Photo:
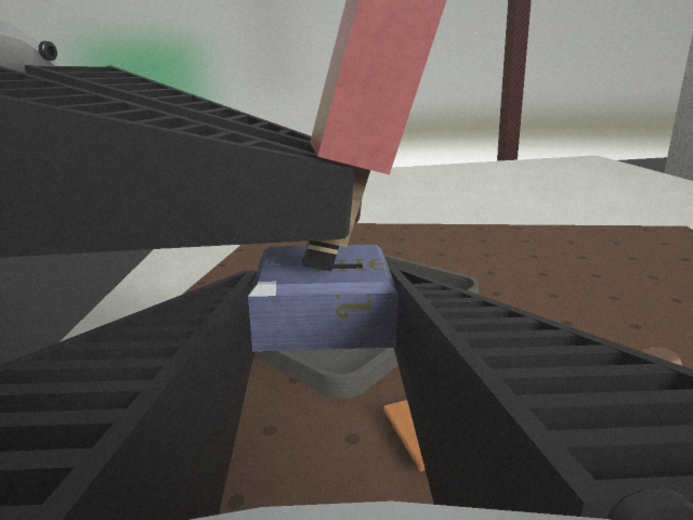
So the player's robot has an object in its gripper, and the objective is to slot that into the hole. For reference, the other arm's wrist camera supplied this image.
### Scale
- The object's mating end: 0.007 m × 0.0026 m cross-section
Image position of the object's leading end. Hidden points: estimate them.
[316, 266]
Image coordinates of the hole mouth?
[347, 266]
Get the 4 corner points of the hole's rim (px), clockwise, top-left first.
[332, 264], [361, 263], [362, 267], [332, 268]
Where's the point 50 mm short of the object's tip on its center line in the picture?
[381, 41]
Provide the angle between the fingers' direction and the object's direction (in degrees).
100°
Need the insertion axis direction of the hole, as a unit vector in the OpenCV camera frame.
[0.00, 0.93, 0.36]
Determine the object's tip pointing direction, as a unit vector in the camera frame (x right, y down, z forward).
[-0.28, 0.89, 0.36]
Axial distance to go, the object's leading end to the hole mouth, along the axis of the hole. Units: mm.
1.6 mm
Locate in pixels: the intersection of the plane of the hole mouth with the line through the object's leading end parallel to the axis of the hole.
[316, 272]
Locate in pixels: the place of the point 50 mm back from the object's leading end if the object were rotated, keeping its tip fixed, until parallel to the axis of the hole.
[310, 30]
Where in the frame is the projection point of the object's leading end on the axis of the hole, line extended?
[347, 260]
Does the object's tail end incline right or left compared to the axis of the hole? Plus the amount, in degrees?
Right, 16°
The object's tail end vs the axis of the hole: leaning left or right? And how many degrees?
Right, 16°
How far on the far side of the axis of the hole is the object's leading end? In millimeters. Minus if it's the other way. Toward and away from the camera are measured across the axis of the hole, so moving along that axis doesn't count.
-4.0
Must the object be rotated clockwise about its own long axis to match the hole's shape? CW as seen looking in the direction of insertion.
Yes
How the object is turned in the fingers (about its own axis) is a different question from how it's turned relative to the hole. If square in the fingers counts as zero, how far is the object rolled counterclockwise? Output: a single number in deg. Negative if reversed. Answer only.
+24
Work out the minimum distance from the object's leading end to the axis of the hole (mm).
8.4 mm
